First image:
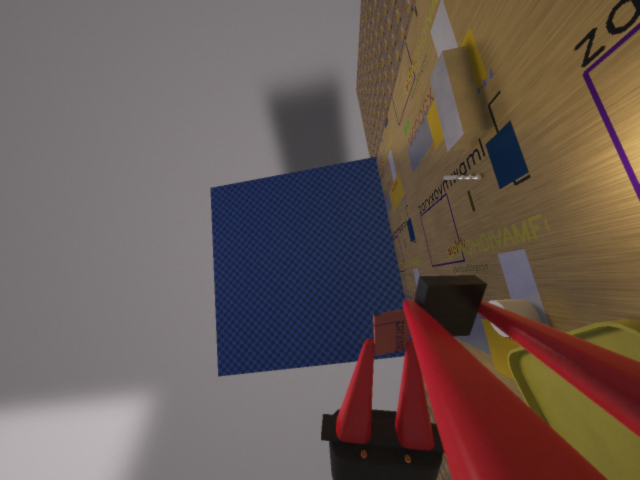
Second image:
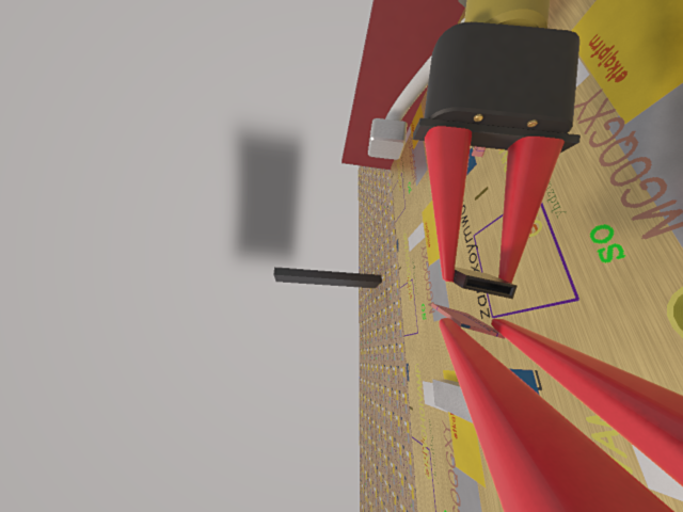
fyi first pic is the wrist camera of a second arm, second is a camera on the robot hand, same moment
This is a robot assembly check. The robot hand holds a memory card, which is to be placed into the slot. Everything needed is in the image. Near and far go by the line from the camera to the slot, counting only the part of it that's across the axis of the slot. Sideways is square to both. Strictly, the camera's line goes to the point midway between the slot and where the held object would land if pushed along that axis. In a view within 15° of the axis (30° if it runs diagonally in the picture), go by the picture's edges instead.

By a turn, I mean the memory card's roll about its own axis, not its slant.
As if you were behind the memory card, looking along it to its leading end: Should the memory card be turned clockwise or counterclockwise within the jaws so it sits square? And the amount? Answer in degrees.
16° counterclockwise
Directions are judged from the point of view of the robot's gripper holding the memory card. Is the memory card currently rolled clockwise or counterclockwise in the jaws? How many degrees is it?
16° clockwise
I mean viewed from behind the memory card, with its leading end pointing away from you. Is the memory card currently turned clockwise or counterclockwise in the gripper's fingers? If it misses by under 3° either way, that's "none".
Clockwise
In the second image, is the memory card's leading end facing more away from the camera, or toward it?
Away
